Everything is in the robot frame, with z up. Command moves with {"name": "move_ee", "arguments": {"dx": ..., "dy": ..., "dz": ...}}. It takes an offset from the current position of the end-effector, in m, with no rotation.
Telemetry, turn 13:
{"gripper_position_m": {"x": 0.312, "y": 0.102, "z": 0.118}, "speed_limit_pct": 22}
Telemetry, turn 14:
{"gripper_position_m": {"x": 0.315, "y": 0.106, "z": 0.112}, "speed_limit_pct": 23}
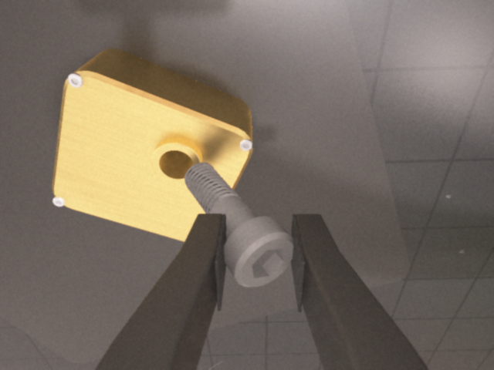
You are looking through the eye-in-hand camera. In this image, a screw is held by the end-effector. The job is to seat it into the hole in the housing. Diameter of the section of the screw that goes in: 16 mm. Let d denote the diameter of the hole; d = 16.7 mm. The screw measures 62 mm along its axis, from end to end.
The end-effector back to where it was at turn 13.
{"name": "move_ee", "arguments": {"dx": -0.003, "dy": -0.004, "dz": 0.006}}

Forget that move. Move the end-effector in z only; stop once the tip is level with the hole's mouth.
{"name": "move_ee", "arguments": {"dx": 0.000, "dy": 0.000, "dz": -0.005}}

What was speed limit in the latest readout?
23%
